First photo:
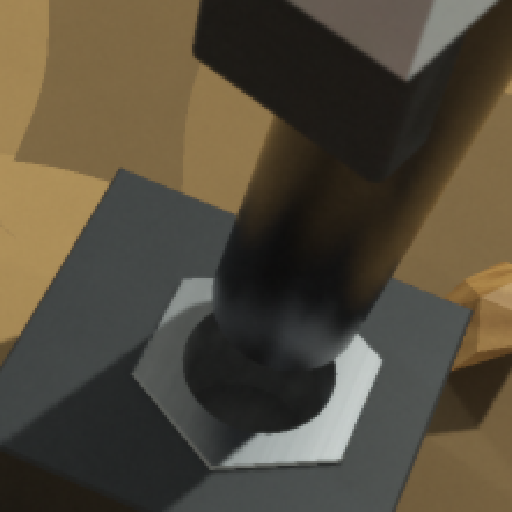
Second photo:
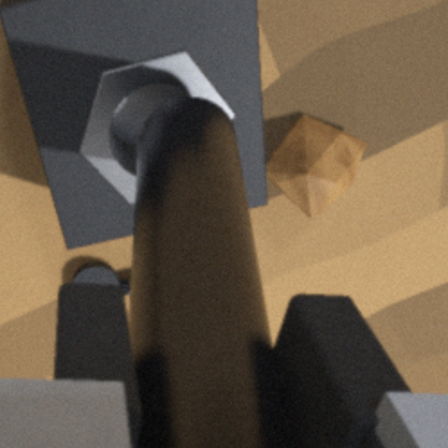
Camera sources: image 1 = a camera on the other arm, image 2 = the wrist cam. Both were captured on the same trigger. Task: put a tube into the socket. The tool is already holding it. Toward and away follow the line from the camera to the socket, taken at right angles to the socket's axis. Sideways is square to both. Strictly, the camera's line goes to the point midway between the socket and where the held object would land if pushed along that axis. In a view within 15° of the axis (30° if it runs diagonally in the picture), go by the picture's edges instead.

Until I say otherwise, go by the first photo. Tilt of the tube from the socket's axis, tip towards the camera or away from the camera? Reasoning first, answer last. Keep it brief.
If it were straight, the tube would be seen about 36° from end-on
It's seen about 28° from end-on
Its back end leans 36 - 28 = 8° towards the camera, so its tip points away from the camera
Answer: Away
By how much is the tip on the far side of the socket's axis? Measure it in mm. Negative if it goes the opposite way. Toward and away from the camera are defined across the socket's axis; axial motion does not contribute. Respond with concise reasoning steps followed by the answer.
The first photo: tip at (287, 300), socket at (259, 366)
The second photo: tip at (186, 144), socket at (156, 134)
Let g be the gap along the axis, d the offset away from the first photo's camera, and s the offset to the right in the first photo
s ≈ 1.3 mm
In the first photo it looks 10.8 mm out along the axis: 0.55 g + 0.83 d = 10.8
In the second photo it looks 6.0 mm across the axis (right is positive): 1.0 d - 0.02 s = 6.0
Solving: g = 10.5 mm, d = 6.0 mm
Answer: 6.0
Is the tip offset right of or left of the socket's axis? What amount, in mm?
1.3 mm right
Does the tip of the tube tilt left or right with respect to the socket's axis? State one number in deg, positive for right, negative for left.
-4
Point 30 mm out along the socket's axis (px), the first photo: (291, 253)
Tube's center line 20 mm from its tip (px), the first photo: (315, 241)
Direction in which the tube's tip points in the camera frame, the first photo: [-0.13, 0.38, 0.91]
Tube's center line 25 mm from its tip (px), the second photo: (189, 200)
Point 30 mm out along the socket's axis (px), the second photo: (172, 181)
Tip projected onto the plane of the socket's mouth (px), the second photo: (180, 129)
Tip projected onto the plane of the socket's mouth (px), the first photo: (276, 338)
